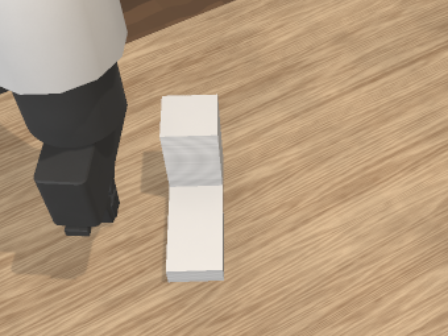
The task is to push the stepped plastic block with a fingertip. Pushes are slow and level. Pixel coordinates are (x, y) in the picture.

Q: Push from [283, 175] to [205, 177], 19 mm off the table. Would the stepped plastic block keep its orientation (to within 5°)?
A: Yes
